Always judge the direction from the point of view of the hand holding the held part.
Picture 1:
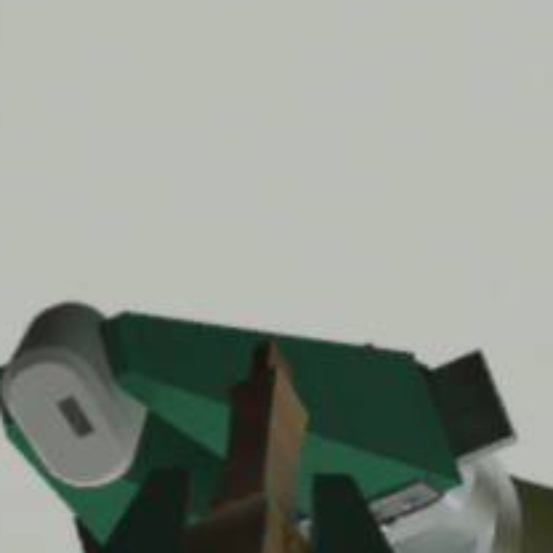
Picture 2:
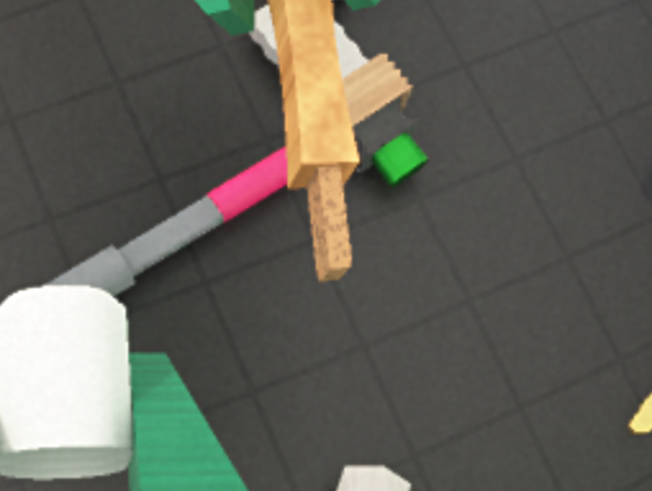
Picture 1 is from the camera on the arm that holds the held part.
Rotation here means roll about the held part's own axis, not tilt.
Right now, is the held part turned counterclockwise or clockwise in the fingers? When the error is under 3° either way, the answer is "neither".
Counterclockwise
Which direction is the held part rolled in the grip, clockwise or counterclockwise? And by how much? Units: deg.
Counterclockwise, 30°
